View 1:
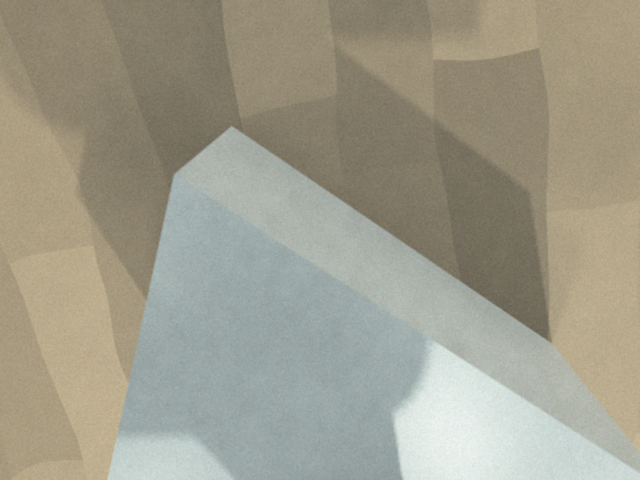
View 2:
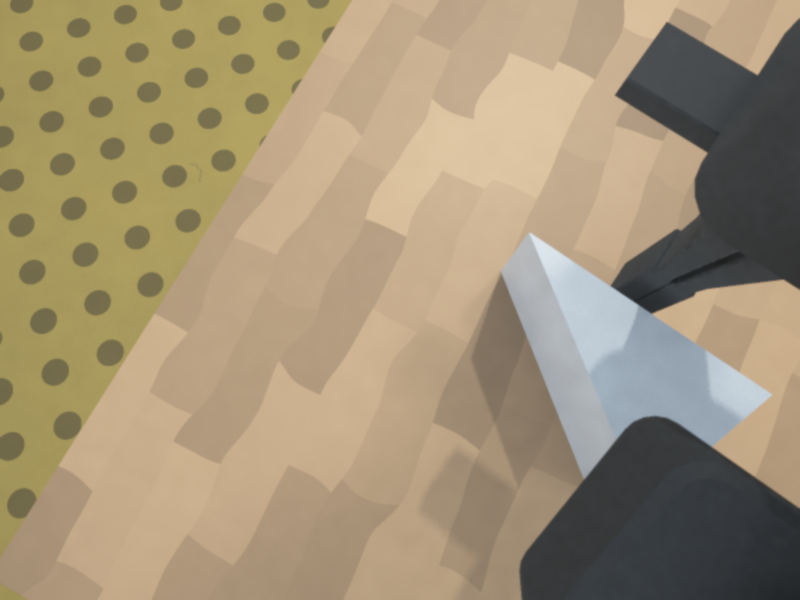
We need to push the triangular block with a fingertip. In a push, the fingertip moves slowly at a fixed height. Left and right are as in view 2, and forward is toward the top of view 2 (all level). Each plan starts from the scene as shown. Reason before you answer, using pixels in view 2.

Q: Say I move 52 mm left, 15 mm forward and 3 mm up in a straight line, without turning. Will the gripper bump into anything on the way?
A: Path of the gripper's tip: (631, 290) to (489, 248)
Height above the table: 14 mm to 17 mm
After 25 mm, a finger hits the triangular block at (565, 257).
Answer: Yes

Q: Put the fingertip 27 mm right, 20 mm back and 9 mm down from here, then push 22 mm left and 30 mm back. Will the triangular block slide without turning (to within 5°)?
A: Center of mass: (615, 378)
Path: (698, 348) to (649, 431)
Looking along the push, its line passes 24 mm left of the center of mass.
Pushing on the left turns it clockwise.
Answer: No.
